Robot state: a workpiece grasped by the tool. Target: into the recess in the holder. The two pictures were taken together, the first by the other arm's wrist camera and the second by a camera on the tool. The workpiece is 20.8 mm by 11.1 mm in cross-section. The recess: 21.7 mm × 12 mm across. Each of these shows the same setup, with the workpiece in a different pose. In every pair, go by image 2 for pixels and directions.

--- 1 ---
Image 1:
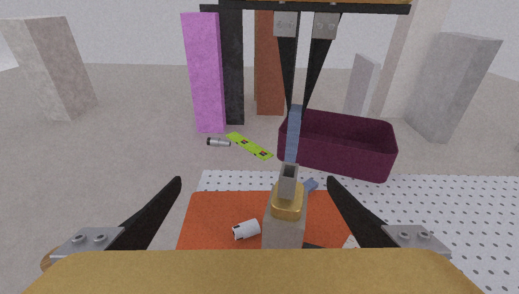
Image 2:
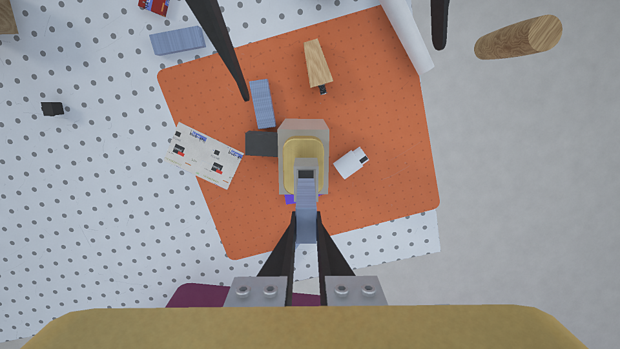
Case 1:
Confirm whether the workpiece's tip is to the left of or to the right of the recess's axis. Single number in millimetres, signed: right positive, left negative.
0
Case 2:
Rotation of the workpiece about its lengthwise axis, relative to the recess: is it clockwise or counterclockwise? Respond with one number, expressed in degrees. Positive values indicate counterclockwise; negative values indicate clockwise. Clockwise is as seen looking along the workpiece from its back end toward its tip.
0
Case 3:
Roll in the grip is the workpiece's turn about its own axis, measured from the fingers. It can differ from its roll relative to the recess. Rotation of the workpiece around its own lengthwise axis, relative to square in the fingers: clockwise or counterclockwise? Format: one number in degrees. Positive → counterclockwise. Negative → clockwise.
0
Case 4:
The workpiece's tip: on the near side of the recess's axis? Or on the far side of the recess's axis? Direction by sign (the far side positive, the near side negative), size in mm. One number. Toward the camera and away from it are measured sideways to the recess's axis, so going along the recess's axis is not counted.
0
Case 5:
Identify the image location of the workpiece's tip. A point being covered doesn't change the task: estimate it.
(306, 192)

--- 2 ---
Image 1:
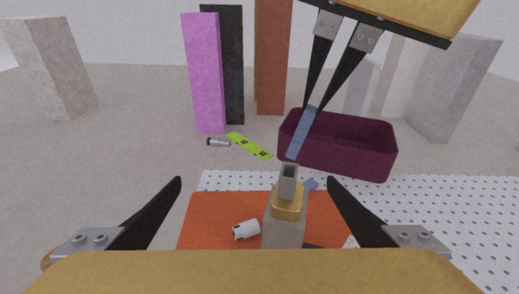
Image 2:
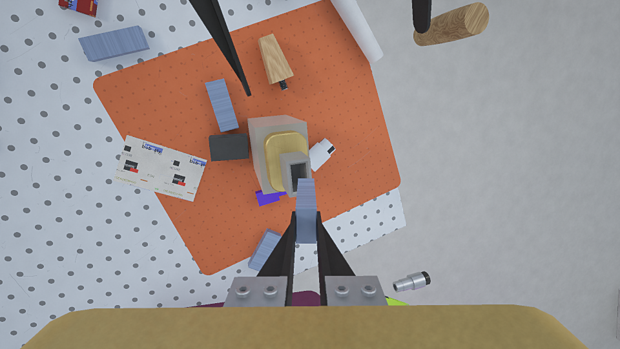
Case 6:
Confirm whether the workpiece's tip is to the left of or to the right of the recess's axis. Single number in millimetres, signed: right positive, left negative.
0
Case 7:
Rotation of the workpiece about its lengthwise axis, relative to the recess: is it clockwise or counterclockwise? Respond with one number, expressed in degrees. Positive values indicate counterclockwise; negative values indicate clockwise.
-5
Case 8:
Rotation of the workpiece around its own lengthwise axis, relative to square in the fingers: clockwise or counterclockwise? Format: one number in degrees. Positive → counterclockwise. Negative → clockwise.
0
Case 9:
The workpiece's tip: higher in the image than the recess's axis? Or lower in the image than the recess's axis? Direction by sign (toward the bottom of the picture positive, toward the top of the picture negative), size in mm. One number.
5
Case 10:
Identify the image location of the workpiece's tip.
(306, 192)

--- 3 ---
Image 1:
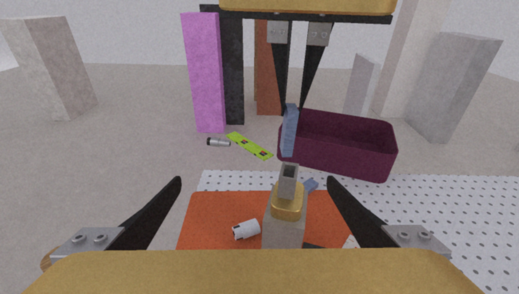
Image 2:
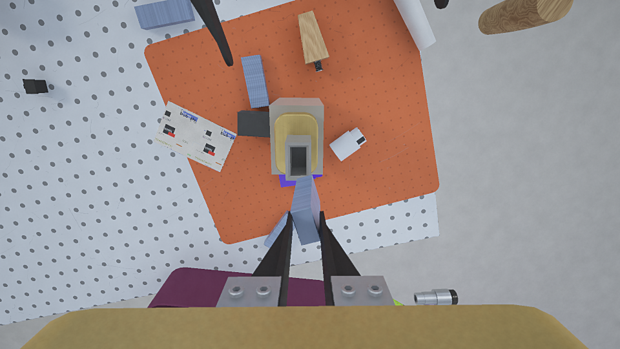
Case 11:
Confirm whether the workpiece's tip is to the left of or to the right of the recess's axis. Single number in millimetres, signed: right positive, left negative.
8
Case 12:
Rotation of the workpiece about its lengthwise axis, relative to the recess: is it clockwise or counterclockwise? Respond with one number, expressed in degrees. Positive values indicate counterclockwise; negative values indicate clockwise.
16
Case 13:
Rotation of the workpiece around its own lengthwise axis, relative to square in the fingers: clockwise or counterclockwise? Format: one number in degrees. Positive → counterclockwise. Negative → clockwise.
16
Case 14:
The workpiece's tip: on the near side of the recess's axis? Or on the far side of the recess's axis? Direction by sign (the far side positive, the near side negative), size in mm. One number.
17
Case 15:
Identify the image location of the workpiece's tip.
(308, 189)

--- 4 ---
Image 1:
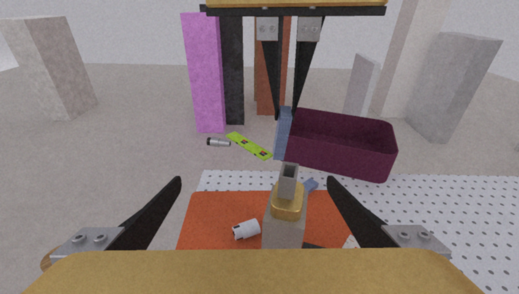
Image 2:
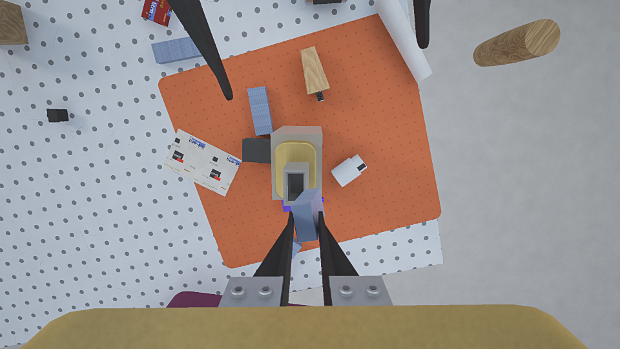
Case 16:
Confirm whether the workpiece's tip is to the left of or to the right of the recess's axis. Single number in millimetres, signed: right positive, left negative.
15
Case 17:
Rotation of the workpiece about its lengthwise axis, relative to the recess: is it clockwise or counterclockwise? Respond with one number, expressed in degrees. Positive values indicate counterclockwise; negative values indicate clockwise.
11
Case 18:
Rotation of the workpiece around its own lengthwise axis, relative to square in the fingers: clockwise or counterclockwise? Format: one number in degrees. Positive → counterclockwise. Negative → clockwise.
11
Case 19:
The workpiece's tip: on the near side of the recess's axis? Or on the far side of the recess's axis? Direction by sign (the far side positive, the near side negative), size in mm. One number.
5
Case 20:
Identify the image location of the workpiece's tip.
(314, 202)

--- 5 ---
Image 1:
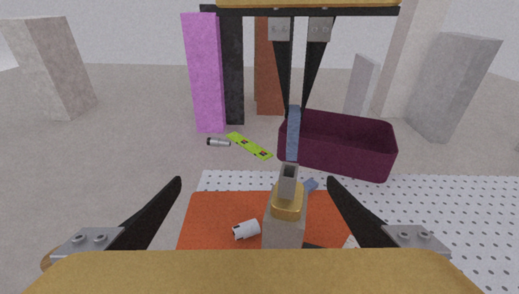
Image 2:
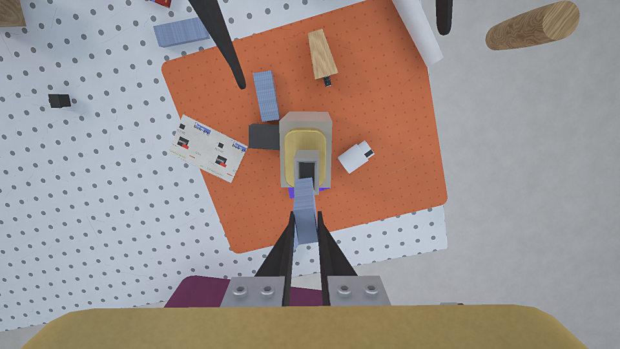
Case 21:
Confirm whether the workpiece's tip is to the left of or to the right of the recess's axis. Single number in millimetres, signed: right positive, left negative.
1
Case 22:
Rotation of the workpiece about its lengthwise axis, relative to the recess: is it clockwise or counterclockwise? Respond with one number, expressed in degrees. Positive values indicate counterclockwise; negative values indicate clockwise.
8
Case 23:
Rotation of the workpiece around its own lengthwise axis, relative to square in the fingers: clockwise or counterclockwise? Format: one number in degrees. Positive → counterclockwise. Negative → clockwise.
8
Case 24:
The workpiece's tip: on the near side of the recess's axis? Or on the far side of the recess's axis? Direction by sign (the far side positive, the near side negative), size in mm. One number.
7
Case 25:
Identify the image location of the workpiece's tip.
(306, 192)
